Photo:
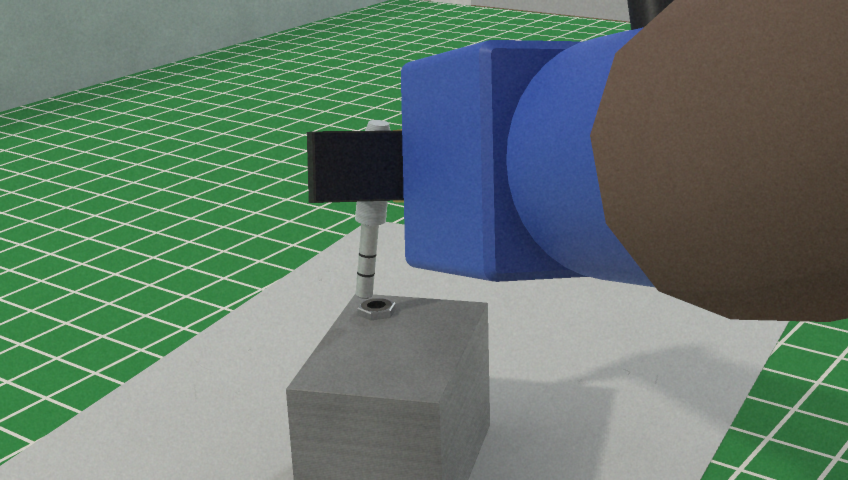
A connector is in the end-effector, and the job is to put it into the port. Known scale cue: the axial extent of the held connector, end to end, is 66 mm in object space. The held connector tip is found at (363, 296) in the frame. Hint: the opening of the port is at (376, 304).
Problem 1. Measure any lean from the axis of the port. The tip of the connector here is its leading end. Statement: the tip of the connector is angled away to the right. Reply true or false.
false
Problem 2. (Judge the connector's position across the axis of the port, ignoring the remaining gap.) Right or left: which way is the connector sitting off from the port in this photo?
left
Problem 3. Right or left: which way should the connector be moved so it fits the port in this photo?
right
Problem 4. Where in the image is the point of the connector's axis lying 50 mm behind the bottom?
(375, 166)
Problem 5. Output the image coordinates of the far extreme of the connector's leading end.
(363, 294)
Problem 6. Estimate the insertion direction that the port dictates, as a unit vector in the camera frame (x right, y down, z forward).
[0.04, 0.93, 0.37]
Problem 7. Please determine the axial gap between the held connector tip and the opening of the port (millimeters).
4.2 mm
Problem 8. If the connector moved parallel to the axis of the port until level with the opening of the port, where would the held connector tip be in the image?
(364, 307)
